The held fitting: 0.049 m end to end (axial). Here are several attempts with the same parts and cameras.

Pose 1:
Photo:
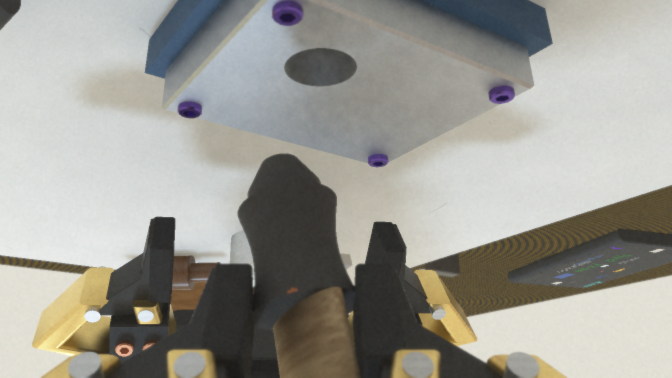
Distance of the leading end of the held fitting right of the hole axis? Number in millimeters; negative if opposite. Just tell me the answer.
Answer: -8.8
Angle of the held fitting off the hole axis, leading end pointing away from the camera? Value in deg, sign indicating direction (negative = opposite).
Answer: 10
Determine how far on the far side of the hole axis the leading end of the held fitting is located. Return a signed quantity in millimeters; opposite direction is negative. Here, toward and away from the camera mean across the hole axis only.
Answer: 2.0
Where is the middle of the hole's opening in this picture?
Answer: (320, 68)
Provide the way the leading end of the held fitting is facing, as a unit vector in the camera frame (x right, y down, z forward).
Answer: [-0.17, -0.79, 0.59]
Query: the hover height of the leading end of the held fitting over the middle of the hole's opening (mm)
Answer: 22.6 mm

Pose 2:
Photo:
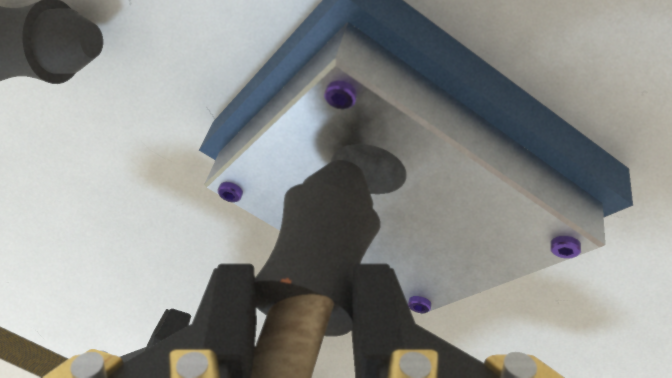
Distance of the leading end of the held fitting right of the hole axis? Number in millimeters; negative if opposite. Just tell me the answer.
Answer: -4.5
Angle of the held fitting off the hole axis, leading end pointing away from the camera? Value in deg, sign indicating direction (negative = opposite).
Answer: -3
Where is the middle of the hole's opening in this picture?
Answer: (368, 170)
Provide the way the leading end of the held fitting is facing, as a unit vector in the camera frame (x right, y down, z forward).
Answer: [0.31, -0.73, 0.61]
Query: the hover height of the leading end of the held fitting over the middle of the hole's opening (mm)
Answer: 1.8 mm

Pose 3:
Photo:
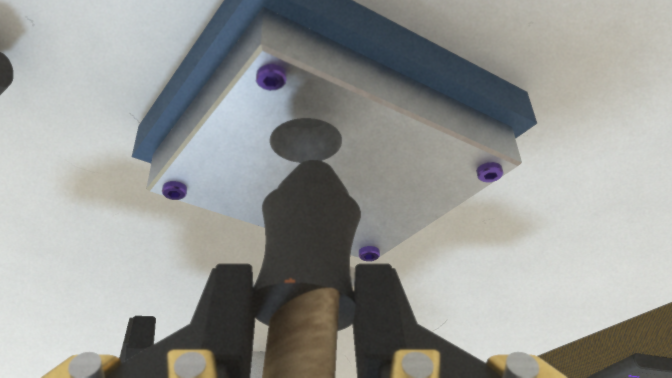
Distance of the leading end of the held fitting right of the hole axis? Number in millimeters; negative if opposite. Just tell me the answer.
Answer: 1.9
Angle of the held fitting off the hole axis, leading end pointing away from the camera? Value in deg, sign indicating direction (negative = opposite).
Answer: 3
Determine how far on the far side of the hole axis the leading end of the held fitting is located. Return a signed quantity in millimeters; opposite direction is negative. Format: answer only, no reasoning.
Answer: -0.4
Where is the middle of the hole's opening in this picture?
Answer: (305, 141)
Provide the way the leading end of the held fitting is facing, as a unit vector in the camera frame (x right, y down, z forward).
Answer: [0.08, -0.73, 0.68]
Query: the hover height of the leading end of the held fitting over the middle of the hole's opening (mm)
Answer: 8.6 mm
